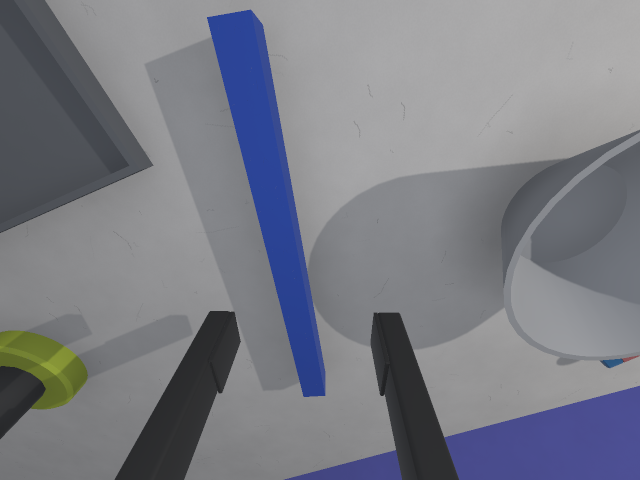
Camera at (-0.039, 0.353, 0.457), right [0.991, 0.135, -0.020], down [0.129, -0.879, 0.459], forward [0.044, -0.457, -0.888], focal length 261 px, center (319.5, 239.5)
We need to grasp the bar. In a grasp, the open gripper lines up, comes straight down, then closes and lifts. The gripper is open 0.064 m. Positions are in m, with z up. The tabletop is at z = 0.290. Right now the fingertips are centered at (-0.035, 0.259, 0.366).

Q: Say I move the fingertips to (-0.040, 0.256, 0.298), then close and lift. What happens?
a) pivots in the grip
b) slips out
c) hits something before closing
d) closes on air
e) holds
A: e

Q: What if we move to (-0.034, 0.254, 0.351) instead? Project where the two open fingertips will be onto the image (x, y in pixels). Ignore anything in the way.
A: (248, 311) and (367, 312)

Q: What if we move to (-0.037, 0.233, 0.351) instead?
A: (244, 338) and (355, 339)
